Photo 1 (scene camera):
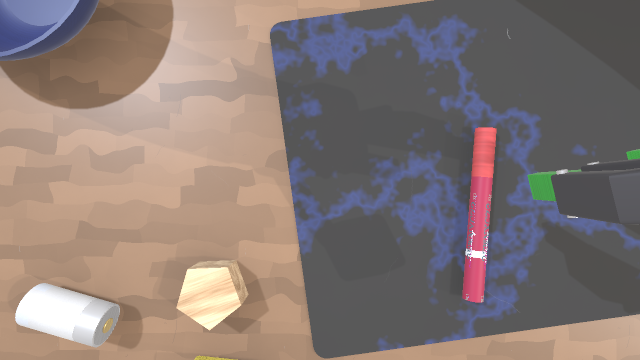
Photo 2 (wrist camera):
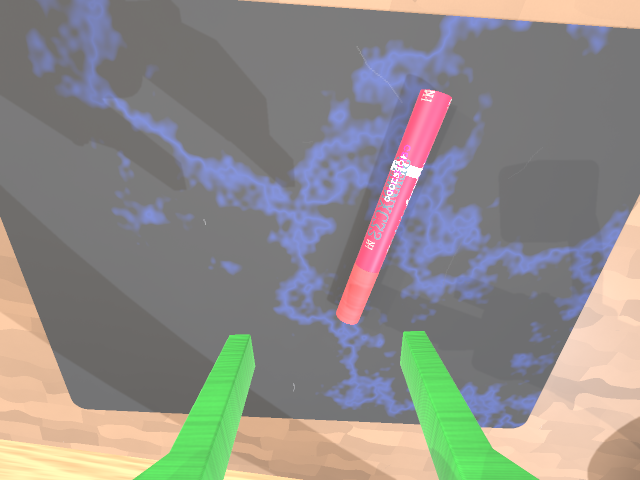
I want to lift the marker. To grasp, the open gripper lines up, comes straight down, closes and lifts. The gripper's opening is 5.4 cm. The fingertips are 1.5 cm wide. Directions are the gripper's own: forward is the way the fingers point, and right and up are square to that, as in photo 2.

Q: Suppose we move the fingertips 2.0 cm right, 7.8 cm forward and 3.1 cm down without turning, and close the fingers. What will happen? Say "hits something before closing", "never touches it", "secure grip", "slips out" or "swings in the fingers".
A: secure grip

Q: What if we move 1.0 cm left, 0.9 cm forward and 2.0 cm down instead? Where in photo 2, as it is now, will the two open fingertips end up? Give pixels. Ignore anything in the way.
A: [240, 372] and [369, 370]

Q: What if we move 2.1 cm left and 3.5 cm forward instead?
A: [225, 298] and [337, 295]

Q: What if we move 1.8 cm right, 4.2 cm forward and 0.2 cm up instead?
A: [307, 285] and [415, 282]

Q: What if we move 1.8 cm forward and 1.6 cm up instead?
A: [258, 287] and [392, 284]

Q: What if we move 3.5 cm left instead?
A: [158, 353] and [305, 350]

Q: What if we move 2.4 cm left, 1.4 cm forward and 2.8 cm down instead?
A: [214, 378] and [334, 375]
